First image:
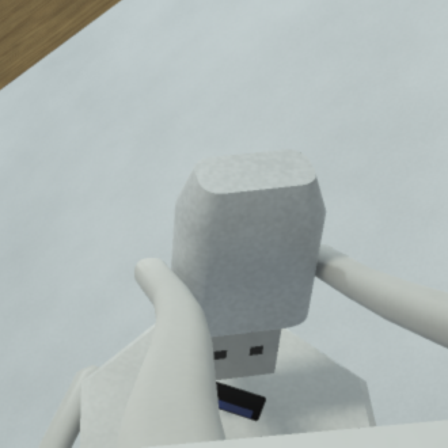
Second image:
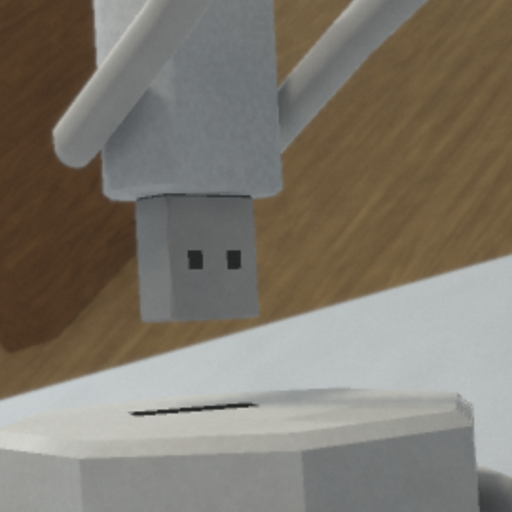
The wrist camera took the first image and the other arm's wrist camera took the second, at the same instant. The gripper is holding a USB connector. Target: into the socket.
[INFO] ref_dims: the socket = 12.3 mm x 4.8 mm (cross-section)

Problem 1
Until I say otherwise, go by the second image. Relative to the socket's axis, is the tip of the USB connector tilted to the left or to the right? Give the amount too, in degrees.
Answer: 1° left
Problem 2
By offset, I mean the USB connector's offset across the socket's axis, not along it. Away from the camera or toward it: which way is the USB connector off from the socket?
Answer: toward
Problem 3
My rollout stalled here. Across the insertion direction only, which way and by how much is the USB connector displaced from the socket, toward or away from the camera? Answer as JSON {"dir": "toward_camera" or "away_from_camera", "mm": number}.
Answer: {"dir": "toward_camera", "mm": 1}
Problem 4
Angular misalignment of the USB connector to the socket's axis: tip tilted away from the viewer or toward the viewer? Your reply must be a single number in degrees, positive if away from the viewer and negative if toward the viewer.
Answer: -3
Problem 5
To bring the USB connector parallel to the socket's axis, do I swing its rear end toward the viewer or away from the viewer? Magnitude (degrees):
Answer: 3° toward
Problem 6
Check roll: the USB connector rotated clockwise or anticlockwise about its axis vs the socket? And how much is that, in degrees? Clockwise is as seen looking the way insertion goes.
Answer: 33° anticlockwise
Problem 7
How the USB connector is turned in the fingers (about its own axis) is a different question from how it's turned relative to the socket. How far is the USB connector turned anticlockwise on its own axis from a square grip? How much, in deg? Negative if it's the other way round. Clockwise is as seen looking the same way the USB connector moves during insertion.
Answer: 2
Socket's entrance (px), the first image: (223, 396)
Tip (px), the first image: (230, 367)
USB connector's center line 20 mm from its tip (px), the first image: (242, 269)
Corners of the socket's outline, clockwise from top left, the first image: (189, 372), (267, 397), (258, 422), (179, 396)
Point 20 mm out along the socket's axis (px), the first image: (228, 308)
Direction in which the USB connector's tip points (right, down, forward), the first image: [0.03, 0.80, 0.60]
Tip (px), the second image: (200, 320)
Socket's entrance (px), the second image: (193, 409)
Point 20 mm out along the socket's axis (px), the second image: (178, 205)
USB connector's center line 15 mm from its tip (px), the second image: (192, 166)
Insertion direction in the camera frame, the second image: [0.08, 1.00, 0.04]
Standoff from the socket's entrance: 9 mm
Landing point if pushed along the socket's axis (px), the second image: (207, 409)
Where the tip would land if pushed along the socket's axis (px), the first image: (228, 404)
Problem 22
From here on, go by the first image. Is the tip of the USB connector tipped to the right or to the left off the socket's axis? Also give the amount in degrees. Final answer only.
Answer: 2° left
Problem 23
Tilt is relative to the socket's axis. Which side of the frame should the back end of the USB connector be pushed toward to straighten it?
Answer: Left
